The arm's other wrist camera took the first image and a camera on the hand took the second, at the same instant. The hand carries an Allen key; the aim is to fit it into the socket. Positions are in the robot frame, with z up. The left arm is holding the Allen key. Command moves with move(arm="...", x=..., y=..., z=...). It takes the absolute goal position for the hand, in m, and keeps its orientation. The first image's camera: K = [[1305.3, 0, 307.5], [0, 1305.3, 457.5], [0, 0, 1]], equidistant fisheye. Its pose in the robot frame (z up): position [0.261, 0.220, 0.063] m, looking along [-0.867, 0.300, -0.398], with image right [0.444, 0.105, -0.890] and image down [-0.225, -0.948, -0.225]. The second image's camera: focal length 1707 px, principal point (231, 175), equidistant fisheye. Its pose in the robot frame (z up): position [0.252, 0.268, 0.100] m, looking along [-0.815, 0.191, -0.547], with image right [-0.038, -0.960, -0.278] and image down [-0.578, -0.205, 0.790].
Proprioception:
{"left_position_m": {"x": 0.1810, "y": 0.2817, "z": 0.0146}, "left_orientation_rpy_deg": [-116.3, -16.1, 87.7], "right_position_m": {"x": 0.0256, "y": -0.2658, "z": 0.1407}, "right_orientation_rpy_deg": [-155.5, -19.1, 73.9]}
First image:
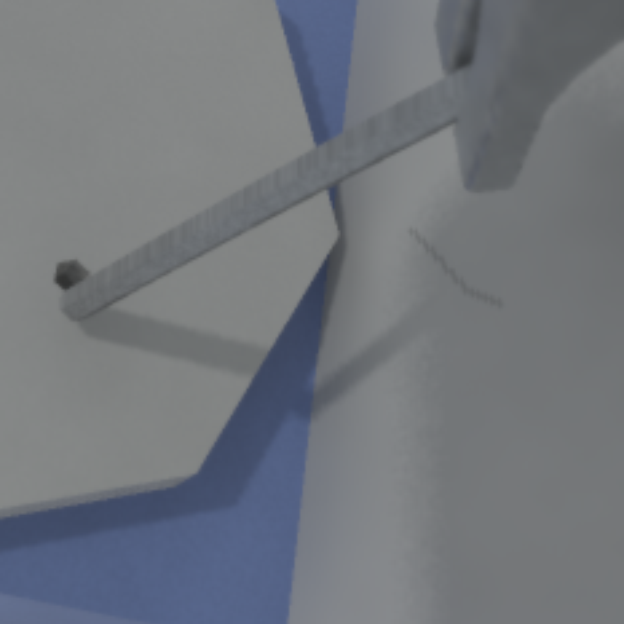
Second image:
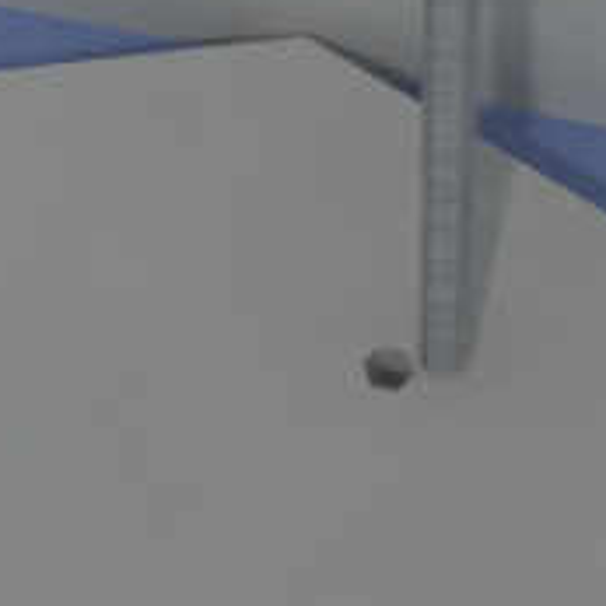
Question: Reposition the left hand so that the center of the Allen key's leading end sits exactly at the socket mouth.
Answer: move(arm="left", x=0.1791, y=0.2860, z=0.0148)
